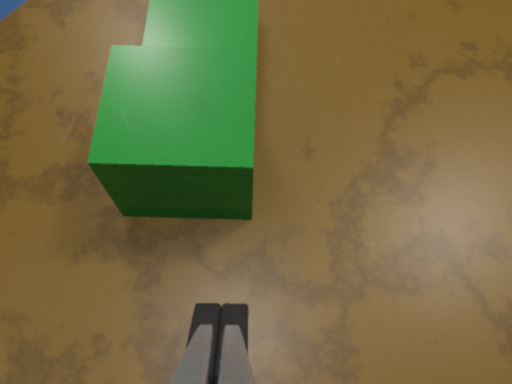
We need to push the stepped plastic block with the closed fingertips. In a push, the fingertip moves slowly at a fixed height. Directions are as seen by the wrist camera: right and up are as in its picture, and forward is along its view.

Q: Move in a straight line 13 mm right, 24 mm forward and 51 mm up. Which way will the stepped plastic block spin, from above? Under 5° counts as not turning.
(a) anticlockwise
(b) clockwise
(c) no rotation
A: a
